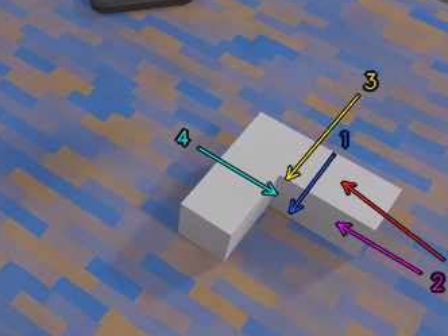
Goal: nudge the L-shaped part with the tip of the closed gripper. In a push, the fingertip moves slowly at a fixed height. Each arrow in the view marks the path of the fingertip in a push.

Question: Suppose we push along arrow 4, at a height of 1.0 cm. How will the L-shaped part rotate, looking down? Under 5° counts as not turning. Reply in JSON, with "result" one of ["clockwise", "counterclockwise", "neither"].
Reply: {"result": "neither"}
